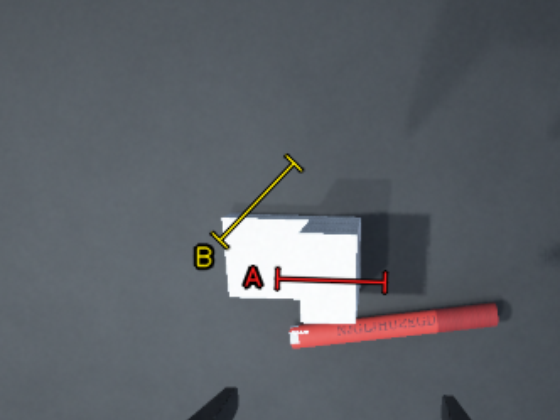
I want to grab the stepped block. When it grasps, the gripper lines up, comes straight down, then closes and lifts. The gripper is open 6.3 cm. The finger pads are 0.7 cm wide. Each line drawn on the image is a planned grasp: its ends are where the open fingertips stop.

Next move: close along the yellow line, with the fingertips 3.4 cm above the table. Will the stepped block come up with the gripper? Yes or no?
No
